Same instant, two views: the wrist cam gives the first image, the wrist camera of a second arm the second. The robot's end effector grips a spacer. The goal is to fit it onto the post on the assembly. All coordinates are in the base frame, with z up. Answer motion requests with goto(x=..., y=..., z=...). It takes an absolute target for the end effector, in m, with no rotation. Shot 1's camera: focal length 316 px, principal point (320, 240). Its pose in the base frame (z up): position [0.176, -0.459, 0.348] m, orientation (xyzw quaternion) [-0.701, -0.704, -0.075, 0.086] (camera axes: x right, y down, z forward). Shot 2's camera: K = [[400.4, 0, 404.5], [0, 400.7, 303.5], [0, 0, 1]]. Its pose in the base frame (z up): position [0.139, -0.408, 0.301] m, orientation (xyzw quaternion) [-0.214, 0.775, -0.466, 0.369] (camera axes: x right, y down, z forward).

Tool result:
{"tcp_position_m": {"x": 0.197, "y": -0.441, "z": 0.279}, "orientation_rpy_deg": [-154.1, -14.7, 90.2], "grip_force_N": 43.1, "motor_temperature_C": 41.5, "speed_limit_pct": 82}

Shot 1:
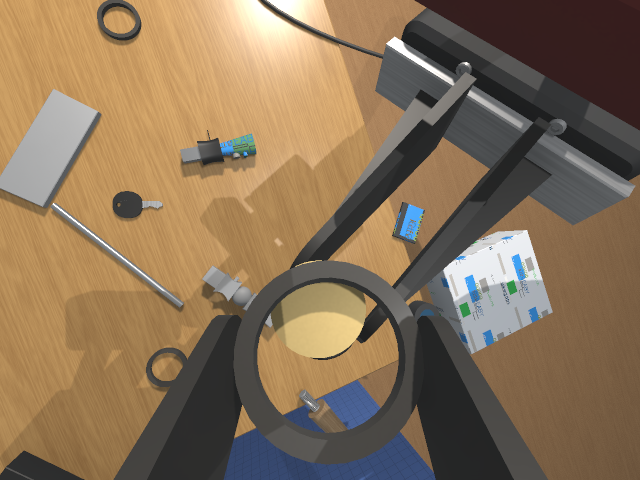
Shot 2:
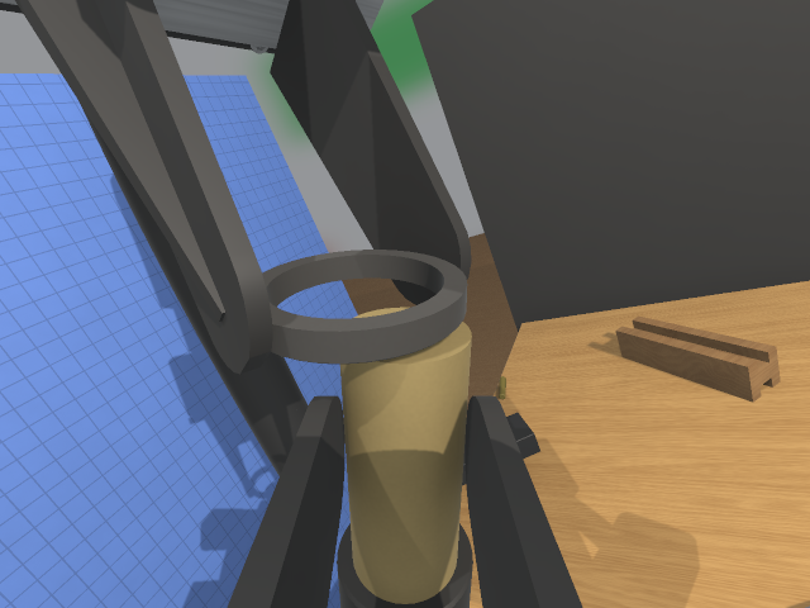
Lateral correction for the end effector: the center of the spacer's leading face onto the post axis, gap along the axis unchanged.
goto(x=0.188, y=-0.443, z=0.276)
